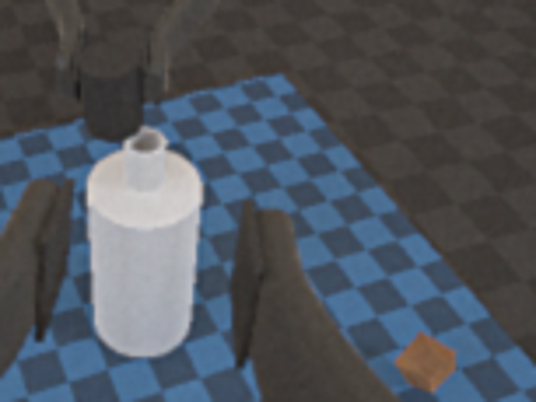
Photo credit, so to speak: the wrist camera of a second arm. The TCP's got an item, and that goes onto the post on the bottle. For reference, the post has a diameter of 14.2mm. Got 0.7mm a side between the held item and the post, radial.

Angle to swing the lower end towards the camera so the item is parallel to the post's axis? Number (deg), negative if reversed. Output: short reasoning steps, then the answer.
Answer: Lower end at [114, 123]
20 mm back along its center line: [110, 75]
If it were straight, that would be at [113, 75]
The difference has a component of 0.4 px away from the camera
At about 1.91 px/mm, that's 0.4 / 1.91 = 0.2 mm
Its back end leans asin(0.2 / 20) = 1° that way, so its lower end points towards the camera
Answer: -1
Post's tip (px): [145, 141]
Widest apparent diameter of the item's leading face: 59 px
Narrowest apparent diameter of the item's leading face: 38 px
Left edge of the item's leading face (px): [85, 125]
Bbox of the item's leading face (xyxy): [85, 105, 144, 143]
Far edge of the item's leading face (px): [115, 105]
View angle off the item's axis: 50°
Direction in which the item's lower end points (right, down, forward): [0.05, 0.75, 0.66]
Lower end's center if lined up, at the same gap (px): [145, 114]
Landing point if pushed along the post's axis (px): [115, 150]
